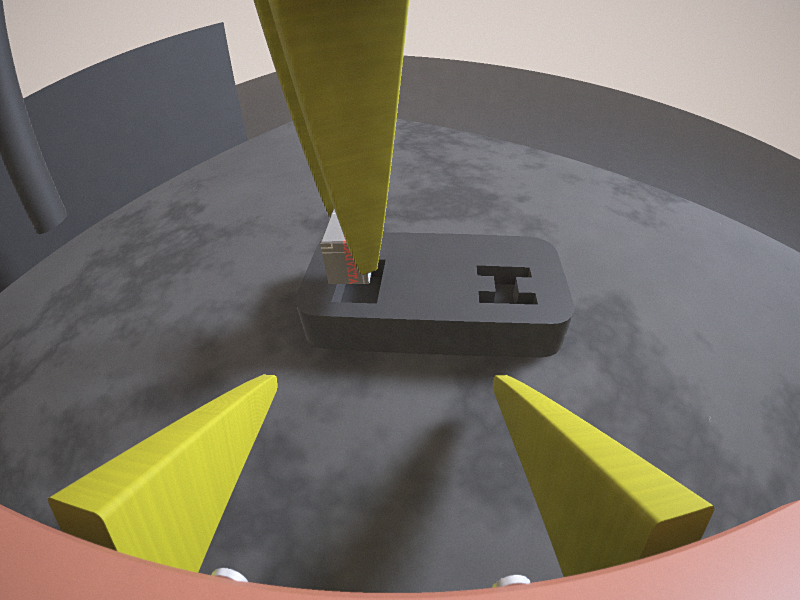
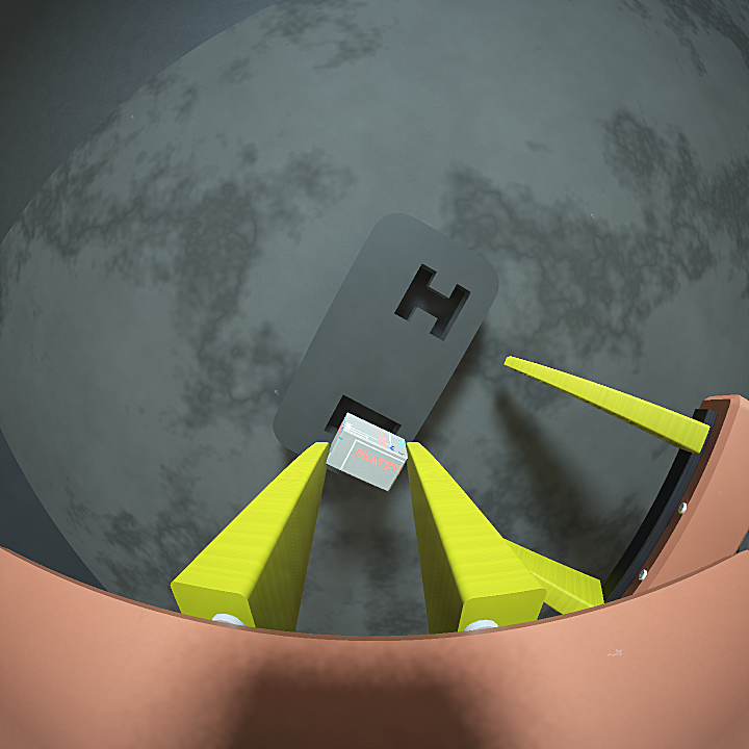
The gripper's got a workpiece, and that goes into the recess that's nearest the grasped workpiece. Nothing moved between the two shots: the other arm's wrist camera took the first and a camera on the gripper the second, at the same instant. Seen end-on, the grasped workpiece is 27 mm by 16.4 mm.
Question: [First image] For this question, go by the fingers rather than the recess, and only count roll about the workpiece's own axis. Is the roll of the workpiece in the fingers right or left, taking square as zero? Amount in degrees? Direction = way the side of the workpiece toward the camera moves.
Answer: Left, 26.6°
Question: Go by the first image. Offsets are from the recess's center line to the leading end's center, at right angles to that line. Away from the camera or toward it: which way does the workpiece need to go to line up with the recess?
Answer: away
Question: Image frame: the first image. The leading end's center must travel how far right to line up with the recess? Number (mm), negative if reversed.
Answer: 2
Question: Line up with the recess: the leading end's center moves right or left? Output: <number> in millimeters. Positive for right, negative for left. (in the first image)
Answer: 2
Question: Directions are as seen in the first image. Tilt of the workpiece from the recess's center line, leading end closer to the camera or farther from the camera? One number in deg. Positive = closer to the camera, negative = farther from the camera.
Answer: 0.0
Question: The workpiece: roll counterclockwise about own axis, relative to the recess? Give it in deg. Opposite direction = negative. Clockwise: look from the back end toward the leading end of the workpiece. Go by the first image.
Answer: 2.0
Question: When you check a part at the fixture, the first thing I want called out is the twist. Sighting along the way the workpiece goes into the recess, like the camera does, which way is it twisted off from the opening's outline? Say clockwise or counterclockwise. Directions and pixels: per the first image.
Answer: counterclockwise
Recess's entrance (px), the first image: [359, 279]
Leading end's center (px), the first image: [353, 264]
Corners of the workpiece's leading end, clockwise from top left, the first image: [341, 246], [374, 246], [367, 284], [330, 284]
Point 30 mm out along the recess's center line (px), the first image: [351, 222]
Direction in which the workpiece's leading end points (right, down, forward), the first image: [0.06, 0.73, 0.68]
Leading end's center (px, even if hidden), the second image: [367, 441]
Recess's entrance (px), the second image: [362, 428]
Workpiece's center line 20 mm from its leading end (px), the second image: [366, 461]
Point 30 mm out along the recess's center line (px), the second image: [360, 454]
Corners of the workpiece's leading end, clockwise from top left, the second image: [348, 413], [402, 439], [386, 467], [333, 443]
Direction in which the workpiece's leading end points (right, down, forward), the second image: [0.00, -0.19, 0.98]
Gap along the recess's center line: 11 mm
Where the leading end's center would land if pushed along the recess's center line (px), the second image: [368, 432]
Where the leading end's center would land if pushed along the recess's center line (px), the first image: [356, 284]
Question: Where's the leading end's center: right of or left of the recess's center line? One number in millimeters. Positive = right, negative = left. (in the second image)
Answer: 3
